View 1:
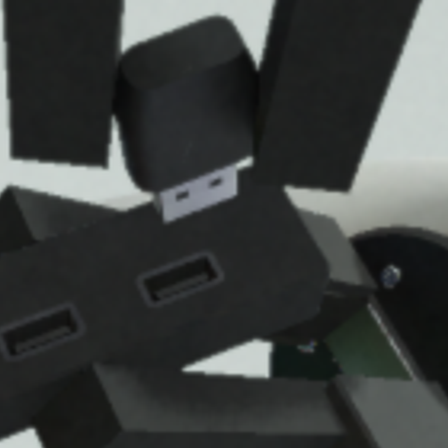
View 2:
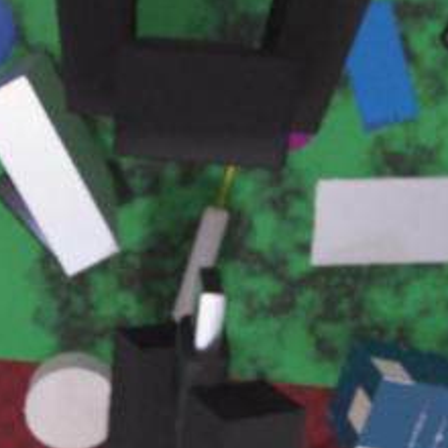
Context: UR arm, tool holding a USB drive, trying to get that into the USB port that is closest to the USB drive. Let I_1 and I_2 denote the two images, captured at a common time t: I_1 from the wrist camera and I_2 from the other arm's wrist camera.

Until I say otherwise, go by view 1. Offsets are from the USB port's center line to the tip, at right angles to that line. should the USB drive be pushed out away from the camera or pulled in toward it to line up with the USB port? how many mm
pushed out away from the camera, 1.1 mm
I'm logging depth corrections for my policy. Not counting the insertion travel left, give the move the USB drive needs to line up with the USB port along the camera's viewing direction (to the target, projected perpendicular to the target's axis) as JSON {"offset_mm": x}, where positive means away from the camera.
{"offset_mm": 1.1}
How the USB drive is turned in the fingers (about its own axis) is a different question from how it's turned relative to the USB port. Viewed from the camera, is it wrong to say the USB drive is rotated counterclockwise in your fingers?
No
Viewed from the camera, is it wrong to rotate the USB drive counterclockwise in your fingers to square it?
Yes
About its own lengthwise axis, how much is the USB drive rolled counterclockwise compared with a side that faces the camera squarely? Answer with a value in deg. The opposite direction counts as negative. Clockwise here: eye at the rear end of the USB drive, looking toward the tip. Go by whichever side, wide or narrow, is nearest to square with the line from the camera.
+18
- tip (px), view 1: (195, 197)
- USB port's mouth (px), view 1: (180, 279)
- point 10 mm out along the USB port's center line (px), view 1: (182, 248)
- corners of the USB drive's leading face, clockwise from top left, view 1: (152, 200), (226, 172), (238, 195), (163, 224)
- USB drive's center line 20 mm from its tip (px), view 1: (187, 119)
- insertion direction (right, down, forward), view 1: [0.02, 0.50, 0.87]
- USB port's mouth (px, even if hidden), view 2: (217, 140)
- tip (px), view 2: (211, 280)
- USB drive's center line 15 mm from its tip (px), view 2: (202, 349)
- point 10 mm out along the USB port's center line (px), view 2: (211, 194)
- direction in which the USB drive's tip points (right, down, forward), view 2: [0.08, -0.93, -0.35]
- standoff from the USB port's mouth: 0.0263 m
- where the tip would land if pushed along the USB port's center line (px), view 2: (226, 141)
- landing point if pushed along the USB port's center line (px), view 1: (187, 285)
